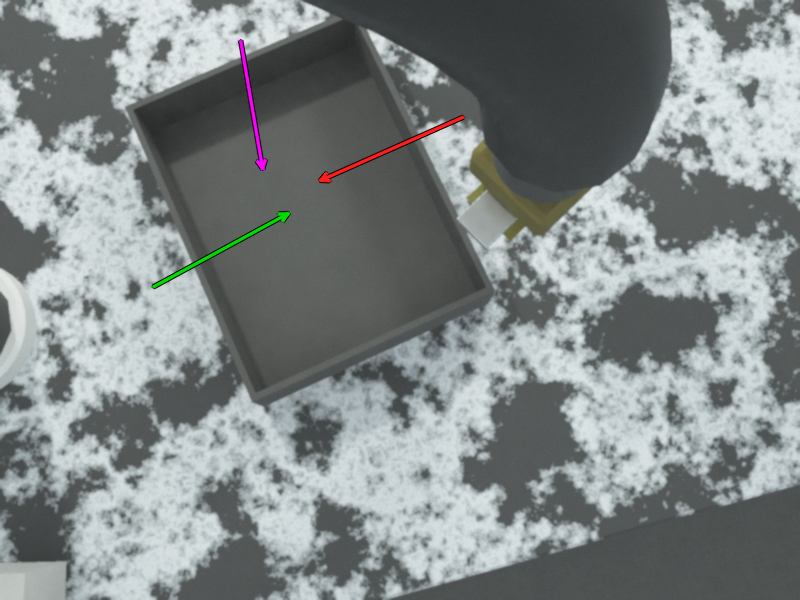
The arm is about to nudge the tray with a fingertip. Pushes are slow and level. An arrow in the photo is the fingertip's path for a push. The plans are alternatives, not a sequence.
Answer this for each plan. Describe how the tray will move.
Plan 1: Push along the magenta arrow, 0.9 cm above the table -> It slides, and turns counterclockwise by about 20° (seen from above).
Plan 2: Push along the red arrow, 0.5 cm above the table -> It slides, and turns counterclockwise by about 20° (seen from above).
